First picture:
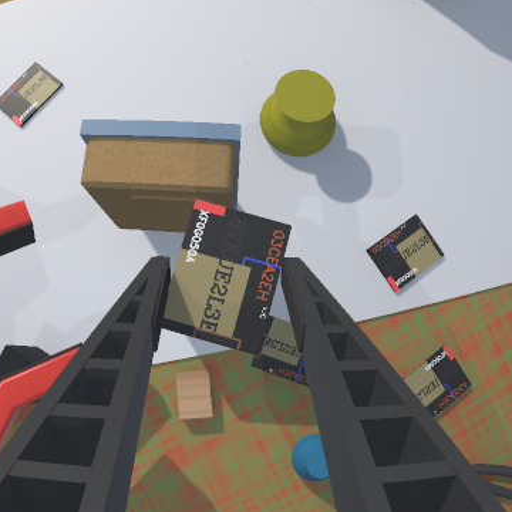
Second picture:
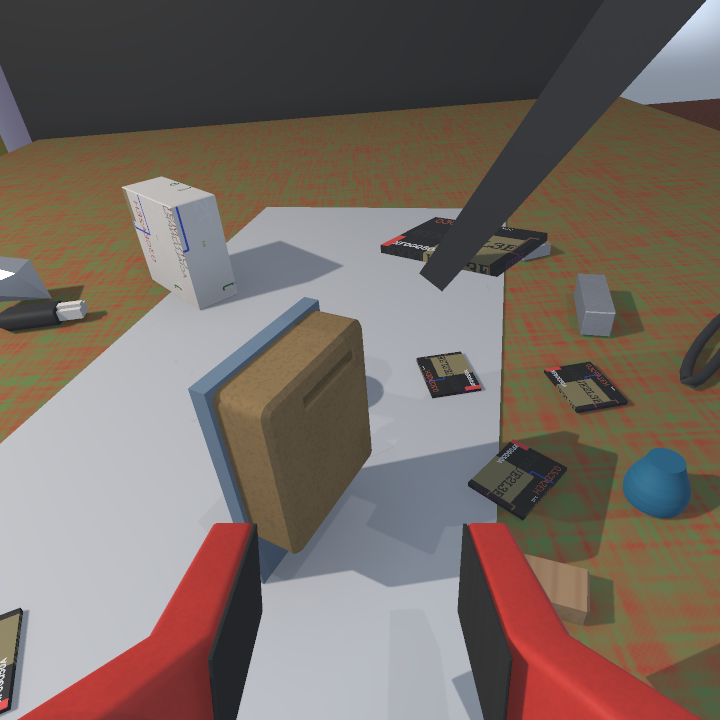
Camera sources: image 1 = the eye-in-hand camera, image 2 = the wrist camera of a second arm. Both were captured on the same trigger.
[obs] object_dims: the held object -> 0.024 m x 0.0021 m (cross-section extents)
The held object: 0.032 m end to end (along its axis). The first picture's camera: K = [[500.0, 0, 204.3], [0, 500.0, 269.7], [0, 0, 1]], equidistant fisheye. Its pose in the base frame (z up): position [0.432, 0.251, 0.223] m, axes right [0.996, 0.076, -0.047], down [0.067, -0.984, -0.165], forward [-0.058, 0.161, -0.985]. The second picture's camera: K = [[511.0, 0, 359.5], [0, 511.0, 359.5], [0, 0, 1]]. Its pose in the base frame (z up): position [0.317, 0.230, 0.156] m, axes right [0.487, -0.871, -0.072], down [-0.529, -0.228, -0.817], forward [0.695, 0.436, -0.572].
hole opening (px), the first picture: (169, 197)
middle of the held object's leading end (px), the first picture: (243, 213)
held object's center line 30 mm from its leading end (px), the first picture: (209, 332)
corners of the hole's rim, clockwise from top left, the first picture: (128, 194), (209, 198), (209, 201), (131, 197)
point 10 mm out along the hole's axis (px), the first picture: (166, 227)
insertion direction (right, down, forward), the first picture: [0.08, -0.98, 0.16]
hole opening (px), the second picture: (331, 377)
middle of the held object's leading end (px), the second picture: (409, 233)
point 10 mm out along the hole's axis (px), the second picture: (362, 386)
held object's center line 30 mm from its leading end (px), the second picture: (516, 252)
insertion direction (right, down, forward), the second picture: [-0.87, -0.23, 0.44]
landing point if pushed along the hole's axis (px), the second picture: (363, 227)
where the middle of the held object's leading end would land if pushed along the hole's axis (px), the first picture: (246, 160)

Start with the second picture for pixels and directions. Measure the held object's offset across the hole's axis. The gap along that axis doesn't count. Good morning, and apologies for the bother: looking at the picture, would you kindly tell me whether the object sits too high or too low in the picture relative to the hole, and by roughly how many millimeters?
Too high, by 42.1 mm

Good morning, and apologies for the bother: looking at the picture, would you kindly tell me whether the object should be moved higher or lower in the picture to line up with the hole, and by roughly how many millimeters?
Lower, by 42.1 mm

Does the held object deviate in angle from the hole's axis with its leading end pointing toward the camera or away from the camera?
away

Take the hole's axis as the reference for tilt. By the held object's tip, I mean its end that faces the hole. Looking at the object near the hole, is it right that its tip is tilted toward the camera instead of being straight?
No

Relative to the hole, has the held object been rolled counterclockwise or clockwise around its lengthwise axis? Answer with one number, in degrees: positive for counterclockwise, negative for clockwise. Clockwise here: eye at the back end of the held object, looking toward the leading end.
-1.6

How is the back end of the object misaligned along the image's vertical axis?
Tilted down

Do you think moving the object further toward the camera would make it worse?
No

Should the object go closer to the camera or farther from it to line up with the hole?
Closer

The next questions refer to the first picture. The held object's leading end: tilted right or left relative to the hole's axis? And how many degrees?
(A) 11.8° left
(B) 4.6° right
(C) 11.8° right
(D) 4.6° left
C

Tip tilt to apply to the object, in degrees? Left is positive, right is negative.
+11.8°

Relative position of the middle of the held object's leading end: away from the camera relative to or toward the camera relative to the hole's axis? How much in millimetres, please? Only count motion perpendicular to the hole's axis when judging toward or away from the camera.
toward, 36.6 mm

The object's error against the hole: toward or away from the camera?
Toward
